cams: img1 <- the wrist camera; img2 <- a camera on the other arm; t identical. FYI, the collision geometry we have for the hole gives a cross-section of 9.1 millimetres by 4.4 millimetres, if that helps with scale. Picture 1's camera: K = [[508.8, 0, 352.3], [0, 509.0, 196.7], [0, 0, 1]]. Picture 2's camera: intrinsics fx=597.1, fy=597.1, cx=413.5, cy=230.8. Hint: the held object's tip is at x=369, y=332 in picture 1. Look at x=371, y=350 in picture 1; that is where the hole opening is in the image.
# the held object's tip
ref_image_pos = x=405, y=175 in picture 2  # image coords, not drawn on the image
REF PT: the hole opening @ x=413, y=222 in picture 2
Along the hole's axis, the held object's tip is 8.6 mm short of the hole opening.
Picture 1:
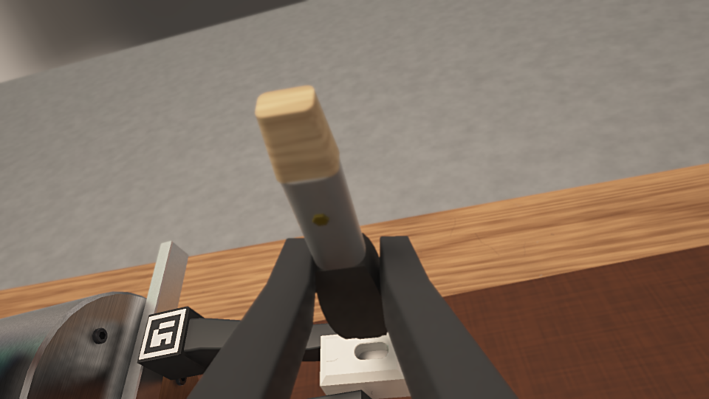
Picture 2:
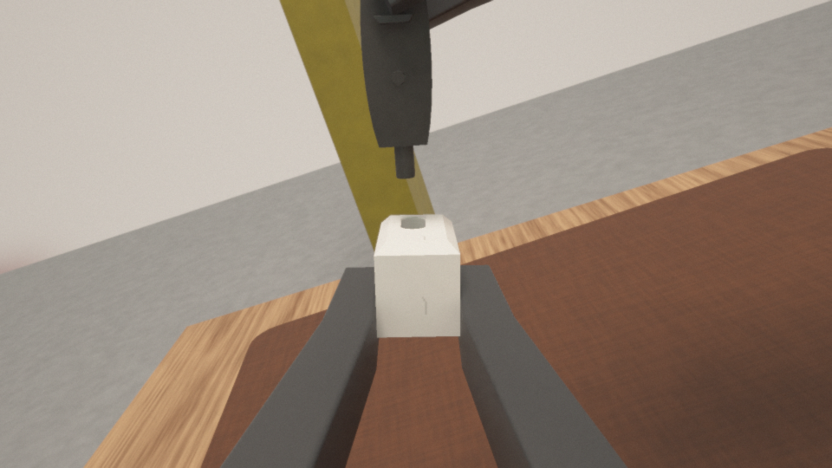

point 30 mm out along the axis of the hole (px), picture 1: x=351, y=297
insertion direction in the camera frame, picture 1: [0.17, 0.62, 0.77]
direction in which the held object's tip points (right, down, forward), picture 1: [0.19, 0.65, 0.74]
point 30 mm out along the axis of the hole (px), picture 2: x=409, y=50
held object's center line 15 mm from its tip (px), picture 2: x=400, y=89
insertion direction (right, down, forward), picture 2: [0.02, 0.97, 0.25]
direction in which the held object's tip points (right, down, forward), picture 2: [0.06, 0.96, 0.26]
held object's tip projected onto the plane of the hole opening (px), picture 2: x=406, y=221
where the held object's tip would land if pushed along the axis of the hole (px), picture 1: x=374, y=346

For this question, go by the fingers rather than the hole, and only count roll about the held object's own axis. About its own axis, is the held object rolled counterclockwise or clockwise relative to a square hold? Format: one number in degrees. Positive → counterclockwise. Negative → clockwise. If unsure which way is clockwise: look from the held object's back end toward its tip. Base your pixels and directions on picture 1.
-0.4

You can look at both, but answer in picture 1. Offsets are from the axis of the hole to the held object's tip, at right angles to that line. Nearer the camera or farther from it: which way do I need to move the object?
Nearer the camera.

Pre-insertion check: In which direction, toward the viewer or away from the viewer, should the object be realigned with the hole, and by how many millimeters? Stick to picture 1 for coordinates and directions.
Toward the viewer, 1 mm

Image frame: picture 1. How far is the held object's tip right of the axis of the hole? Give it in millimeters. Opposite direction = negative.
1

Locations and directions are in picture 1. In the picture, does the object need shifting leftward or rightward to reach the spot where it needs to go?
It needs shifting leftward.

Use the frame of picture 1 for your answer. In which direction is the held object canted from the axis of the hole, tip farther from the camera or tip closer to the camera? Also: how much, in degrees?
2.7 degrees closer

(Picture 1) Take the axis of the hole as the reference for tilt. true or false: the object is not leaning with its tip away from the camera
true

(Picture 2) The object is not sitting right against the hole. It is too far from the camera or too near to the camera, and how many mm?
Too far from the camera, by 1 mm.
